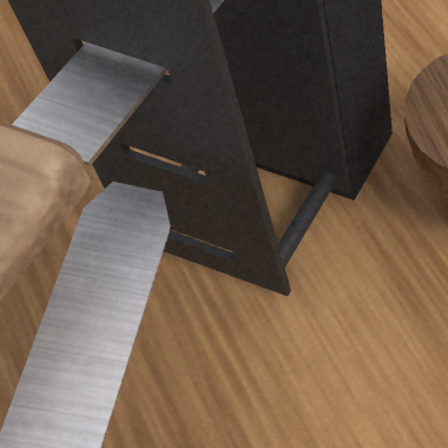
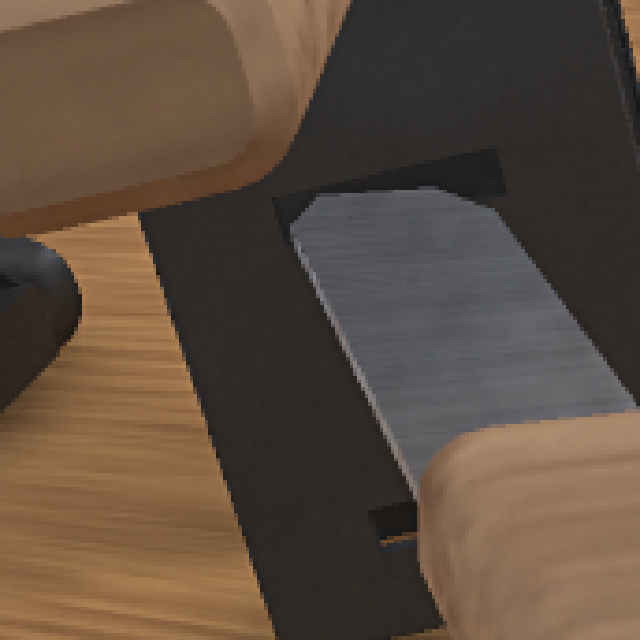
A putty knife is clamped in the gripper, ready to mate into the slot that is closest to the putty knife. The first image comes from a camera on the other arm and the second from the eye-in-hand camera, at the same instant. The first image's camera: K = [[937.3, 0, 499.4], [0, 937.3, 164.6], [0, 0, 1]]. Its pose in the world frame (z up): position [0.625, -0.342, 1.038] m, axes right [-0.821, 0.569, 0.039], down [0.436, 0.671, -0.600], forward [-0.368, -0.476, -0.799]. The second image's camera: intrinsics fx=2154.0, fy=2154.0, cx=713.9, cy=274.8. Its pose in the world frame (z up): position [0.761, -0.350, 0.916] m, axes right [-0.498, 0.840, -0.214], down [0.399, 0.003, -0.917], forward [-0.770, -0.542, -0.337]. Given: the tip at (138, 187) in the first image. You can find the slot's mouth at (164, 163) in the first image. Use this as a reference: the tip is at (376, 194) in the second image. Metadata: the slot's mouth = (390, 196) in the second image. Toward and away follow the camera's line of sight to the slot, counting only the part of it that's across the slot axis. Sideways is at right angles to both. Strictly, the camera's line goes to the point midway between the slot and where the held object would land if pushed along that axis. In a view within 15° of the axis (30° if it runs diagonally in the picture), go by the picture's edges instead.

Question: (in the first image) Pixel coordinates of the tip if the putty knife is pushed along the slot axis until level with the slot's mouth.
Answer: (161, 155)
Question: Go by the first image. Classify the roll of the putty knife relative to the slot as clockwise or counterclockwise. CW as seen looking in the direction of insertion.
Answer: clockwise
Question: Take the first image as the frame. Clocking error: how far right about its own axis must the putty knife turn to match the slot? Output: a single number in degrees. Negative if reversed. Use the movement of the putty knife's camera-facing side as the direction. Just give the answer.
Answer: -15
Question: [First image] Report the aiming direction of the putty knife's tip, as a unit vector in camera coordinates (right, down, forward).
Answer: [0.10, -0.86, 0.50]
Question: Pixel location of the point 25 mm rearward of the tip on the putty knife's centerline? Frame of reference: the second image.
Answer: (436, 294)
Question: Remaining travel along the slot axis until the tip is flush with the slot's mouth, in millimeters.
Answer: 9.7 mm
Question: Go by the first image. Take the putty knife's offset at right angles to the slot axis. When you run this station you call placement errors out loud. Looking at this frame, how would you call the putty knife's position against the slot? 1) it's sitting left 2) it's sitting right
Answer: 1
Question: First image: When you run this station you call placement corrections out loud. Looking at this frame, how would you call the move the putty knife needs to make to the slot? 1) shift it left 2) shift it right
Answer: 2
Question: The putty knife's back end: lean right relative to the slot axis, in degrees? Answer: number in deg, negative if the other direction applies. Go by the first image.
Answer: 16
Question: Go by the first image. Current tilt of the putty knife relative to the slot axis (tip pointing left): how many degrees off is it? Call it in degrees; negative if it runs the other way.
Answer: 16
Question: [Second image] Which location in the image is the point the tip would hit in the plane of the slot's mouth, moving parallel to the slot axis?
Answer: (384, 166)
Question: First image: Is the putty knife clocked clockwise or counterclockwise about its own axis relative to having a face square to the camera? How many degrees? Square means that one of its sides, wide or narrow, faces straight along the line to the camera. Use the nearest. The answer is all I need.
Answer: 11 degrees counterclockwise
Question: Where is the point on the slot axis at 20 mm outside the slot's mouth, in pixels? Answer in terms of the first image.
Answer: (115, 229)
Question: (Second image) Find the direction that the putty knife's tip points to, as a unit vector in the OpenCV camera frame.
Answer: [-0.34, -0.37, 0.87]
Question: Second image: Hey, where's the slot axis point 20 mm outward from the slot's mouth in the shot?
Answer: (375, 261)
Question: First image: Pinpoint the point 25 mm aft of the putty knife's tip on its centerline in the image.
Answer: (103, 288)
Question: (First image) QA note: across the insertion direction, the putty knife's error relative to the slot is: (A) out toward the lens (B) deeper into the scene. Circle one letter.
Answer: A
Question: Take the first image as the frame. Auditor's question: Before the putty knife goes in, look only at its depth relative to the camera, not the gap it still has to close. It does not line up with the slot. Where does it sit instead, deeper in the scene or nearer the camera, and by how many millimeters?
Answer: Nearer the camera, 2.8 mm
